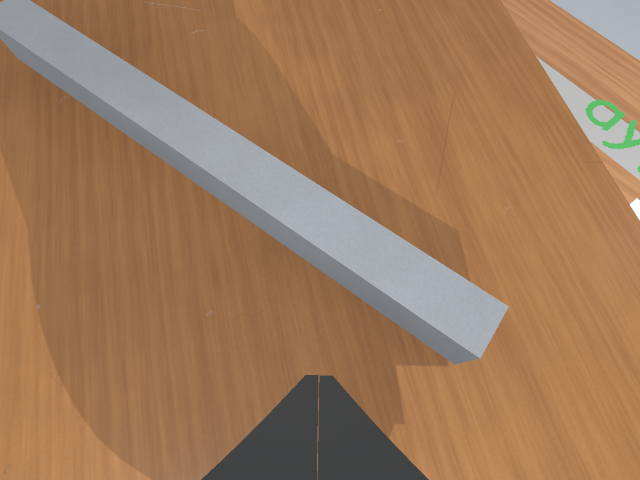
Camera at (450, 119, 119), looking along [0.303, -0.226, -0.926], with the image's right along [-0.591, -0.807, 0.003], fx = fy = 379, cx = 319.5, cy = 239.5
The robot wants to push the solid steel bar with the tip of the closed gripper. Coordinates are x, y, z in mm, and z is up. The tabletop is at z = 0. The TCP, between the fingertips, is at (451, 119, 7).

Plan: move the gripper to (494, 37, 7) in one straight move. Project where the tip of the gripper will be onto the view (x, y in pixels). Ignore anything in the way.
(433, 139)

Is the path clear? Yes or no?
No
